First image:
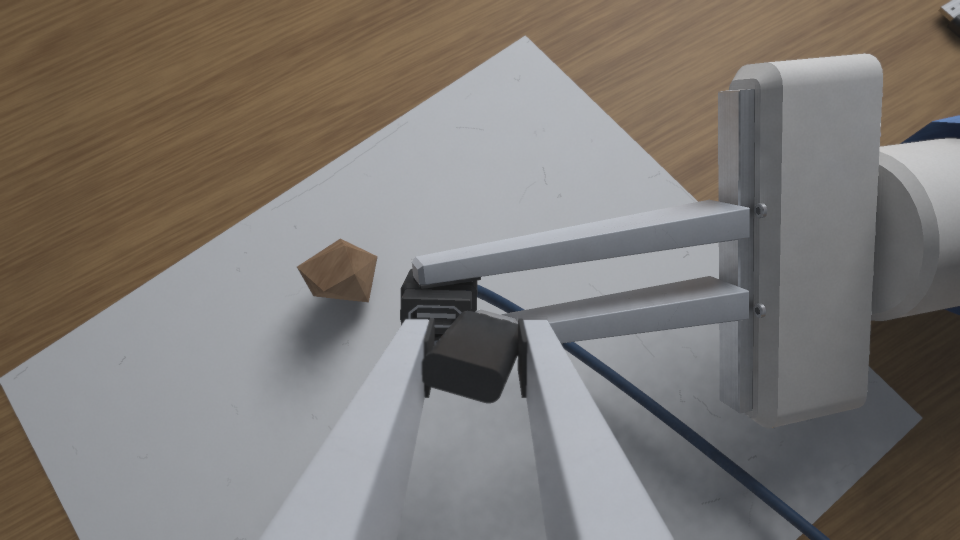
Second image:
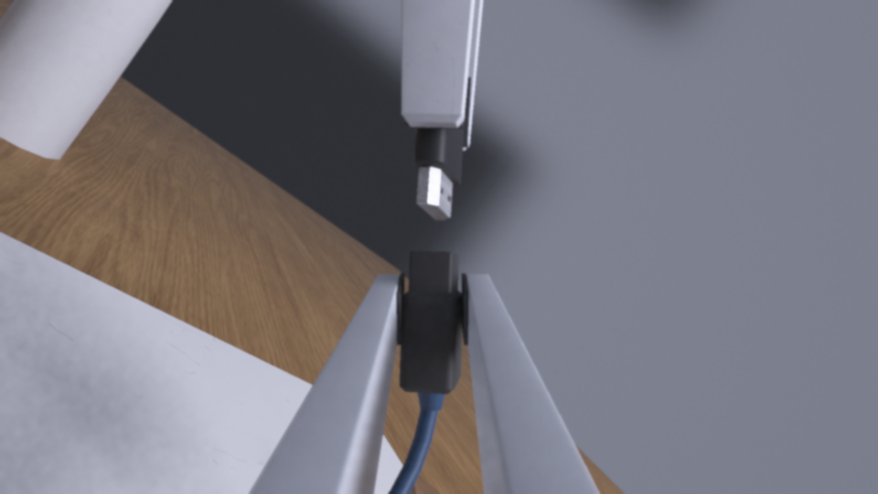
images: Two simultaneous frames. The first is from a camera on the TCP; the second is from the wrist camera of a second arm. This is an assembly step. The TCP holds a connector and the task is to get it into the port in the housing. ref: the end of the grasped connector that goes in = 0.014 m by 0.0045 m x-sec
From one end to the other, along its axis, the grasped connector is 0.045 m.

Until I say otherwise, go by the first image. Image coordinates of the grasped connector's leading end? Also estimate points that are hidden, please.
(495, 321)

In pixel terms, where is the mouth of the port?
(436, 316)

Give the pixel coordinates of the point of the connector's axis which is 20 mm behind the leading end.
(482, 343)

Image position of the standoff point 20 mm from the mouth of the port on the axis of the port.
(430, 337)

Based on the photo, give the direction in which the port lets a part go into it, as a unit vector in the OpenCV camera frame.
[0.00, -0.21, 0.98]

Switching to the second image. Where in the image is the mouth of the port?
(435, 252)

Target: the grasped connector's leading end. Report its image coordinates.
(435, 212)

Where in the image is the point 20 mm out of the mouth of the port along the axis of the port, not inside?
(438, 176)

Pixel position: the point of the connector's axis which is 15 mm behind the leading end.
(439, 152)

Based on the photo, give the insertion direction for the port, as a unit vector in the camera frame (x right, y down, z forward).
[-0.03, 1.00, -0.04]

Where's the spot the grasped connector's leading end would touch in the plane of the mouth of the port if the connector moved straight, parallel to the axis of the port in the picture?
(434, 250)

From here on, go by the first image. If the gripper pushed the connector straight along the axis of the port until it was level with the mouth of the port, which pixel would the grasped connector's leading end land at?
(495, 312)

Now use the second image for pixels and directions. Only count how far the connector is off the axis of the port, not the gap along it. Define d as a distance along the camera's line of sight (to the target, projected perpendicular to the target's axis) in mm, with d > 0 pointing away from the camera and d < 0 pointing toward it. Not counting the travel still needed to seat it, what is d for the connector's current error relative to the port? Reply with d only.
-17.1

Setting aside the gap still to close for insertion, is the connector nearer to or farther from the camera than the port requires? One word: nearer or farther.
nearer

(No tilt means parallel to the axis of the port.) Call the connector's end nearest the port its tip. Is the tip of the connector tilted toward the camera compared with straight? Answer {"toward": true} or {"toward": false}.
{"toward": true}

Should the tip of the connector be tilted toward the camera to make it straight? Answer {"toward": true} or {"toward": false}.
{"toward": false}

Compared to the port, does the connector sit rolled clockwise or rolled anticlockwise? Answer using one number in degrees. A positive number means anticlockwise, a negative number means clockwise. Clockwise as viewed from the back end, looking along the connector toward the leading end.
-11.0

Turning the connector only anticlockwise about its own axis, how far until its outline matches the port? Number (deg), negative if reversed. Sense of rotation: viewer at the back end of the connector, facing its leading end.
11.0

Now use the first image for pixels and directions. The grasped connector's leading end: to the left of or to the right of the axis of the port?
right

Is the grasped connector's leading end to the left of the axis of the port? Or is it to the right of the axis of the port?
right
